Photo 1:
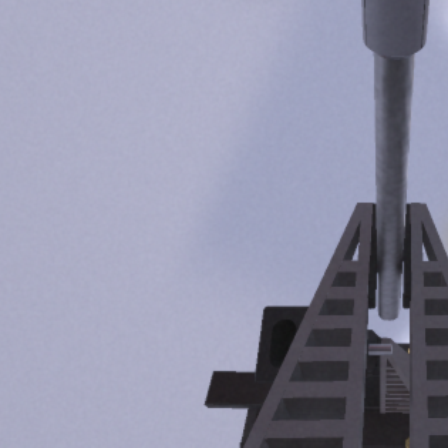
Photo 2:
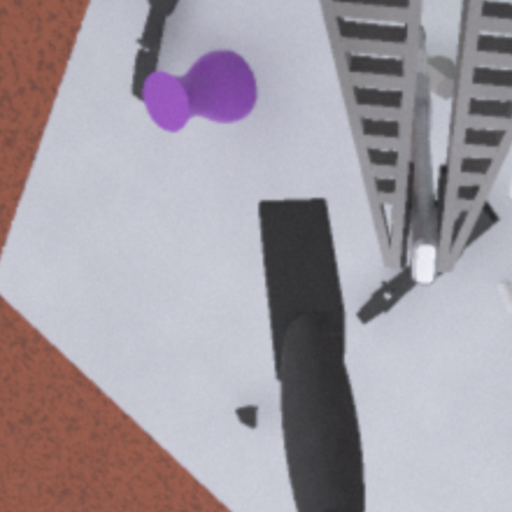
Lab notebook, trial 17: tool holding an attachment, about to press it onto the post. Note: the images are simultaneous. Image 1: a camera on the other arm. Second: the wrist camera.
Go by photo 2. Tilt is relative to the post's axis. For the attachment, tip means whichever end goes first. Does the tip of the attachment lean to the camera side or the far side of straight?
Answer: It leans to the camera side, by 17°.
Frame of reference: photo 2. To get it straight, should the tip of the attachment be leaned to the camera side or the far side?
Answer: Lean it 17° to the far side.
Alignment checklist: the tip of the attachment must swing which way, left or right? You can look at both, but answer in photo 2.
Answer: right
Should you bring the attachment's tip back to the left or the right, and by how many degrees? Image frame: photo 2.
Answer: The right, 10°
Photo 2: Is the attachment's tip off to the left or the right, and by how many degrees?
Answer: The left, 10°
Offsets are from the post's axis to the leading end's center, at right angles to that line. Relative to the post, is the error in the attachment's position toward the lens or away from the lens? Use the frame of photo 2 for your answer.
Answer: Toward the lens
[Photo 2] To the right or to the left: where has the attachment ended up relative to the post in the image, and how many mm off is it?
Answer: To the left, 20.2 mm
